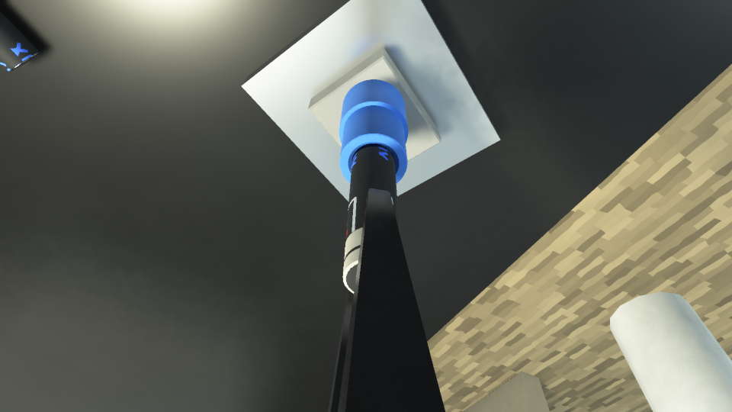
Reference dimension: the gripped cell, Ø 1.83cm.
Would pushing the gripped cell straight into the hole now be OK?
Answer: Yes. It's lined up and straight, so push it straight in.
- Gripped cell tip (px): (373, 164)
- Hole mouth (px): (373, 164)
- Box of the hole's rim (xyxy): [351, 145, 395, 182]
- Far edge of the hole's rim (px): (373, 182)
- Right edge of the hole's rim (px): (395, 164)
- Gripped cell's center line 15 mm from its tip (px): (373, 184)
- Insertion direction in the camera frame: [0.00, -0.62, 0.78]
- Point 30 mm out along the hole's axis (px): (373, 207)
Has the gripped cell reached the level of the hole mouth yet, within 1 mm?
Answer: Yes
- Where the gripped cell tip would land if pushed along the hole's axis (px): (373, 164)
